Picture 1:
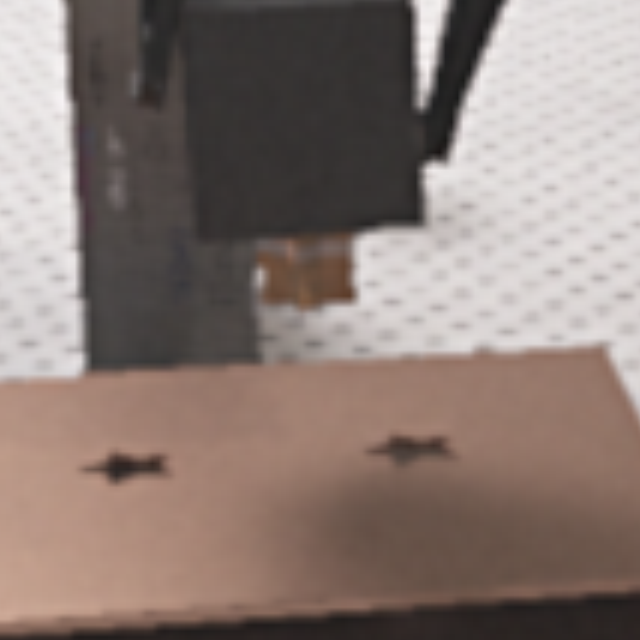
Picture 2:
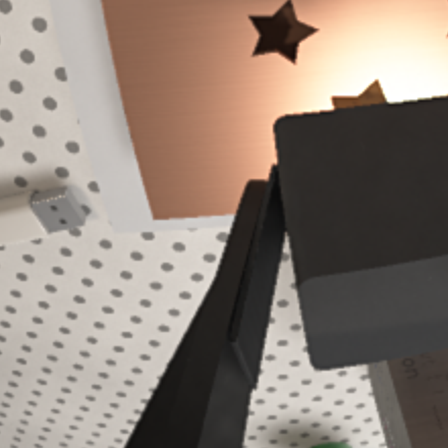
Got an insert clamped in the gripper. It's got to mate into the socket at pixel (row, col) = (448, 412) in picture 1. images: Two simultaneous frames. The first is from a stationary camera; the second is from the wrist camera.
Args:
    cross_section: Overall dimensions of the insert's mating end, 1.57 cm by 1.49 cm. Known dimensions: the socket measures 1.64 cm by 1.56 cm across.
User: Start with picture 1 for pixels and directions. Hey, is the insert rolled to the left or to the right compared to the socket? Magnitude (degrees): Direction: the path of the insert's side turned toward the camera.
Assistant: 0°
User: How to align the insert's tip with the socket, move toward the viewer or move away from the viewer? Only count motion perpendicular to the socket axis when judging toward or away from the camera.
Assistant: Toward
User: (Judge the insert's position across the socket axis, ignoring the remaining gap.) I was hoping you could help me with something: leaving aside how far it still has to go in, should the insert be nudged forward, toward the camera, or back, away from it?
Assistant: forward
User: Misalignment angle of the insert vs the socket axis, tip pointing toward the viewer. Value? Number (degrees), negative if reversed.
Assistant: 0
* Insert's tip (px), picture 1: (313, 299)
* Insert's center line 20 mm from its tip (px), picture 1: (306, 176)
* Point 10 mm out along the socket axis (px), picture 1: (410, 388)
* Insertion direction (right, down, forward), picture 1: [0.02, 0.96, 0.26]
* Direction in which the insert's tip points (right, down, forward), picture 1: [0.04, 0.96, 0.27]
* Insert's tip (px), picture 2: (365, 112)
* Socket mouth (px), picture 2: (280, 33)
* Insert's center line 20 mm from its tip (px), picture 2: (388, 176)
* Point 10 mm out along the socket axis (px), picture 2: (283, 54)
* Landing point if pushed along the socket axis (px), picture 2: (346, 56)
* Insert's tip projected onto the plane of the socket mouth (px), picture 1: (319, 440)
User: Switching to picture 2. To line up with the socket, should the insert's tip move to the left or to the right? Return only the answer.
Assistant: Left
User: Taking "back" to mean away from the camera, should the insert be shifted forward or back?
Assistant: forward
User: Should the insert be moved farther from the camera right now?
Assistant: No
